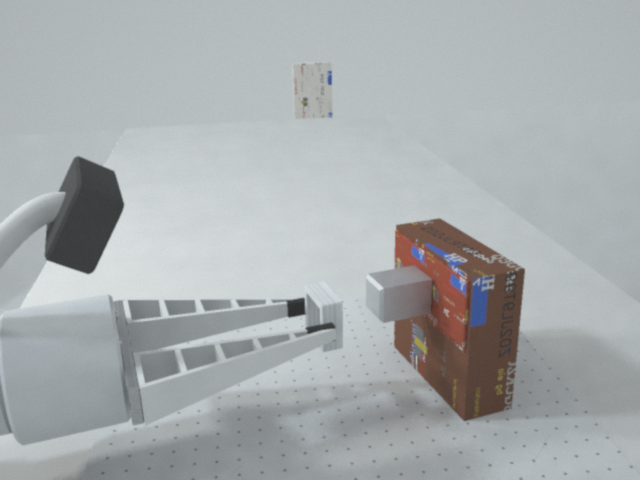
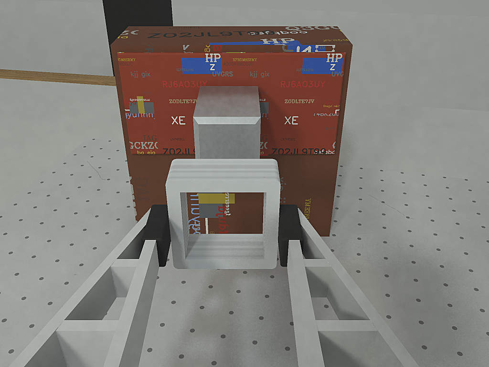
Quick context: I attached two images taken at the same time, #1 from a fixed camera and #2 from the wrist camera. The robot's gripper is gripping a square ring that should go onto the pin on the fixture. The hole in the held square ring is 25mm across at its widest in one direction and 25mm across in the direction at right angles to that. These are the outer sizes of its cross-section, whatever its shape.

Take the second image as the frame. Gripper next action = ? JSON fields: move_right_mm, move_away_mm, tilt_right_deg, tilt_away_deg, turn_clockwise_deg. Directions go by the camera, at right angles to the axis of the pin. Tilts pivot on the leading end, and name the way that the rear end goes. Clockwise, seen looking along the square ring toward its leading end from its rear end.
{"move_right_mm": -0.4, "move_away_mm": -5.8, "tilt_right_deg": 0, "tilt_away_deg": 0, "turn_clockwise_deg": 0}

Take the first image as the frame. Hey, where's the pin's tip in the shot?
[372, 298]

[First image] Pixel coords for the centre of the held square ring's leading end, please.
[333, 314]

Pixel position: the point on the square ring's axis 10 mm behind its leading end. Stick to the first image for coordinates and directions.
[318, 317]

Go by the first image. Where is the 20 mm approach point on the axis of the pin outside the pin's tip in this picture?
[343, 304]

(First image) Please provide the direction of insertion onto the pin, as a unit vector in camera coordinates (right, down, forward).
[0.94, -0.15, 0.31]

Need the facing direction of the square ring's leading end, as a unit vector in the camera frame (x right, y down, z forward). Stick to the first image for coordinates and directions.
[0.94, -0.15, 0.31]

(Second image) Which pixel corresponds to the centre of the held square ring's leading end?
[225, 203]

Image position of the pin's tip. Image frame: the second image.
[227, 149]

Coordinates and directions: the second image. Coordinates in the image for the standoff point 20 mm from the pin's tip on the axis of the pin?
[225, 176]

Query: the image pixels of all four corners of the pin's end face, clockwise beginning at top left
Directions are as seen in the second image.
[198, 124], [255, 124], [254, 173], [200, 173]

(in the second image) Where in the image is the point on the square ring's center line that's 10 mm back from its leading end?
[224, 220]

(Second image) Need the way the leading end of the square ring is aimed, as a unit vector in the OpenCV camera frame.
[0.00, -0.51, 0.86]

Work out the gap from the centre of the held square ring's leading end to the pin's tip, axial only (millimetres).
27

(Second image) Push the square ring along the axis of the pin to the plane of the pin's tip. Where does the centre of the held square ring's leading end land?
[227, 163]

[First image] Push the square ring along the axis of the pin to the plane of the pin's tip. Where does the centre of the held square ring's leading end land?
[372, 306]
